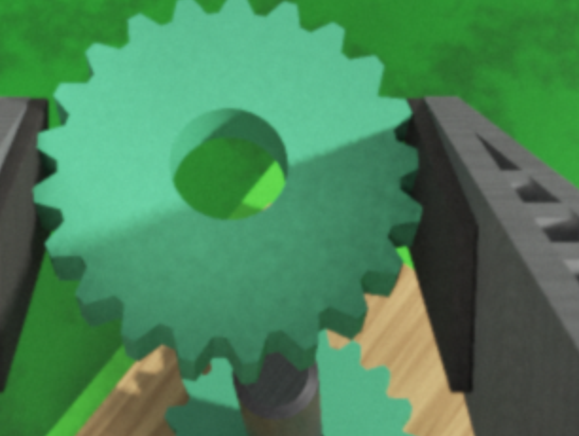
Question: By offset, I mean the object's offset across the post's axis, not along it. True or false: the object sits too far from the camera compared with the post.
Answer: True
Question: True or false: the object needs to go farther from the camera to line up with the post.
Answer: False
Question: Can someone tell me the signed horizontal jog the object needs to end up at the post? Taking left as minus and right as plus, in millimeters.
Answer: +1 mm
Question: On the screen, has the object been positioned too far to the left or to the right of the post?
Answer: It has been positioned too far to the left.
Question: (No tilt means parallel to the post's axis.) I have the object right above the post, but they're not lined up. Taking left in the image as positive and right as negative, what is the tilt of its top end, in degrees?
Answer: -4°
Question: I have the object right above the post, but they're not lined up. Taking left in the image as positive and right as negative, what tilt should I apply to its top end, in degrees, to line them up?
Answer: 4°
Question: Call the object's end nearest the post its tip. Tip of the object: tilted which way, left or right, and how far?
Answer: 4° to the left
